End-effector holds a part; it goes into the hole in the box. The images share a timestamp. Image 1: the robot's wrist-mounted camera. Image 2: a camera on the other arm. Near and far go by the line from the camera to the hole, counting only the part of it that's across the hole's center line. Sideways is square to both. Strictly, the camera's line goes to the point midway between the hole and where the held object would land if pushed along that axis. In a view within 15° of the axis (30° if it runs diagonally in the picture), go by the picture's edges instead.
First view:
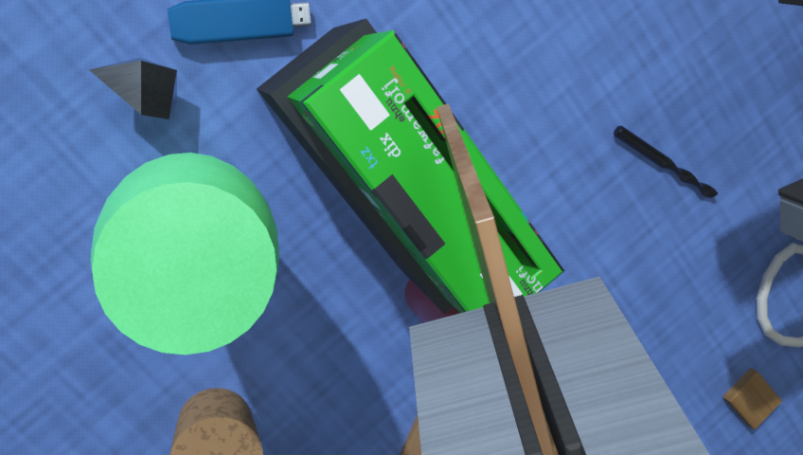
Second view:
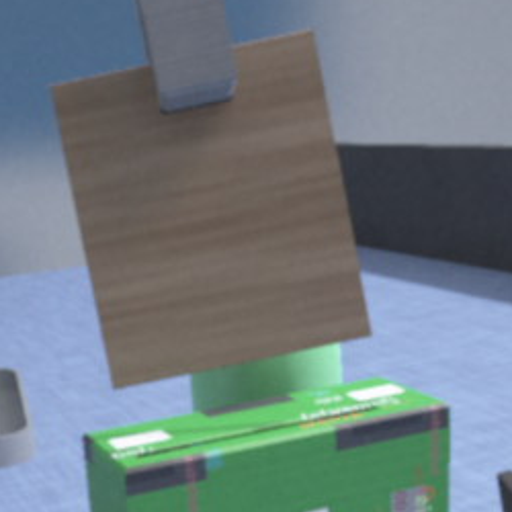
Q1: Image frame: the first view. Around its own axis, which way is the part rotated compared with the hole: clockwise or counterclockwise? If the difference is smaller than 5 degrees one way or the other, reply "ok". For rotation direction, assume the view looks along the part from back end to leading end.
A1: Clockwise
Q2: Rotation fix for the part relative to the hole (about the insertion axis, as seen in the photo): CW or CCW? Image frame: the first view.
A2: CCW
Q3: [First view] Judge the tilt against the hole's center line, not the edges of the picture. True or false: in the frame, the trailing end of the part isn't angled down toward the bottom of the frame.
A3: False
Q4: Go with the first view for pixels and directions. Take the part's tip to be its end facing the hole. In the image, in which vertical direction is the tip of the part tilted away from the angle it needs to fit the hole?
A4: Up
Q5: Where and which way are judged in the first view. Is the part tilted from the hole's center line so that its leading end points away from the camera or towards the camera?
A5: Away
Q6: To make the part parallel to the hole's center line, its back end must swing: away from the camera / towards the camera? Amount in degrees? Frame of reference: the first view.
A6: Away, 5.5 degrees
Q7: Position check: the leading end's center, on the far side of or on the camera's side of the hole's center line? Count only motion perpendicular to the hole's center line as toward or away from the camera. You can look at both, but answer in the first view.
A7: Camera's side
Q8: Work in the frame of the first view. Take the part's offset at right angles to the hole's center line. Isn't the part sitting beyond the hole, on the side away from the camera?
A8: No
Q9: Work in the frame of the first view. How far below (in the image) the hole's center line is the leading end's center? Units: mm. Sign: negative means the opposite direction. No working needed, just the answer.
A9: 7
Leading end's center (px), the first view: (473, 219)
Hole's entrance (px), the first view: (475, 190)
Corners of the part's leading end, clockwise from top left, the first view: (436, 106), (448, 103), (505, 319), (494, 322)
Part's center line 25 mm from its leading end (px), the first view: (487, 262)
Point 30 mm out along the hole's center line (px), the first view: (520, 211)
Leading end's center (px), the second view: (241, 363)
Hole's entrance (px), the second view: (260, 429)
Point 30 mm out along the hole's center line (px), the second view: (254, 300)
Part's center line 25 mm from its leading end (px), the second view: (220, 256)
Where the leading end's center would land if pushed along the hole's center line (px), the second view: (244, 421)
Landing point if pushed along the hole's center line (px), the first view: (455, 209)
